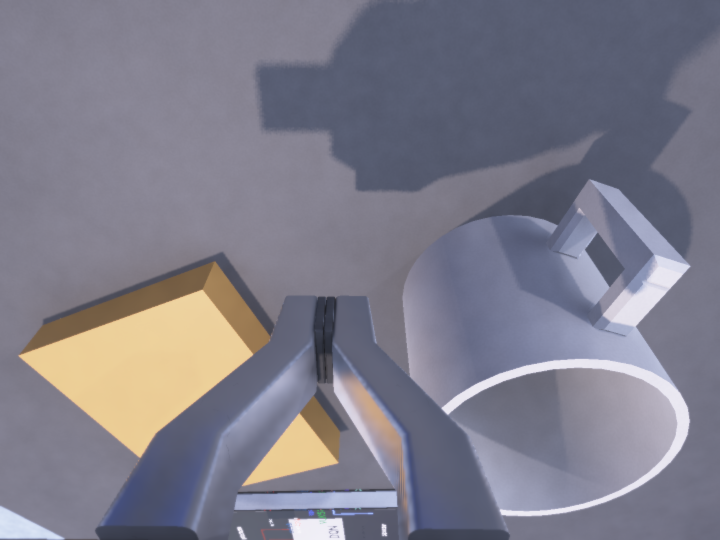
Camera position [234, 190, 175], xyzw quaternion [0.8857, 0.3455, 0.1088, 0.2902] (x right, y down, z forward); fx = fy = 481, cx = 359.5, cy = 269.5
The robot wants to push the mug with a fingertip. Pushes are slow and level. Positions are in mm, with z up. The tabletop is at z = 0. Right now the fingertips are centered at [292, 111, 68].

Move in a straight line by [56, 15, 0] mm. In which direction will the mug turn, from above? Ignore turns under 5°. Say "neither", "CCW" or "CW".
neither

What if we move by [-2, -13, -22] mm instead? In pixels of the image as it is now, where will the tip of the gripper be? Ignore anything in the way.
[303, 296]

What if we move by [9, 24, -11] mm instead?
[403, 268]
